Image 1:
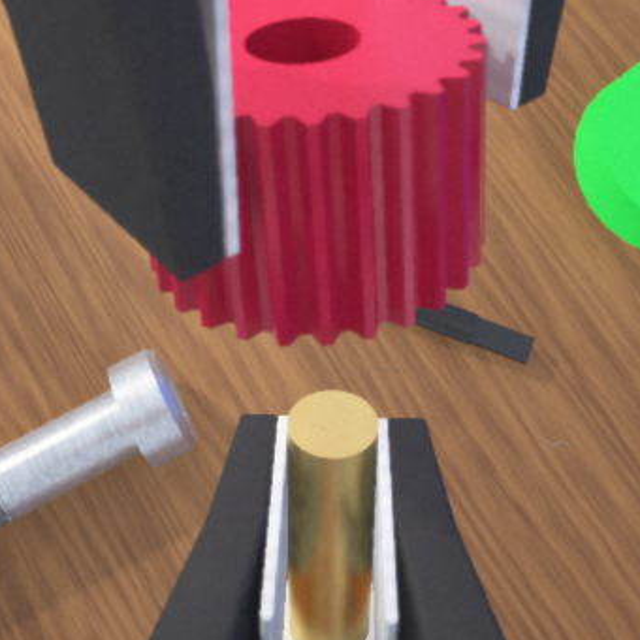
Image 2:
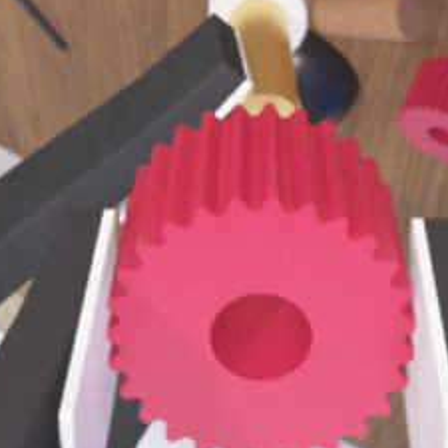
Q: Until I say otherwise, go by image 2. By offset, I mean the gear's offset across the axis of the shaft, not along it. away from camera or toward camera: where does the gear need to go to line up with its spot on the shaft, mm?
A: away from camera, 1 mm

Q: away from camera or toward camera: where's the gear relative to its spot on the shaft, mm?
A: toward camera, 1 mm

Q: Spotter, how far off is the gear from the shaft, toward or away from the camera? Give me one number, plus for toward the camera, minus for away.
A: +1 mm

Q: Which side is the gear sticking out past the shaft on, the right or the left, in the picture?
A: left

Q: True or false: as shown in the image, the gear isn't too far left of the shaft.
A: False

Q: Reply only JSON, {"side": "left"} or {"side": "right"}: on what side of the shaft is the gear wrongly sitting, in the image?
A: {"side": "left"}

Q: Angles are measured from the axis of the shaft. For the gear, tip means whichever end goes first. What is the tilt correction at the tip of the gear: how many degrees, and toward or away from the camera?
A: 3.8° toward the camera

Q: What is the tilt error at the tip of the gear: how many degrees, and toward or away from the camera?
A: 3.8° away from the camera

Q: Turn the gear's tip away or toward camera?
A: toward
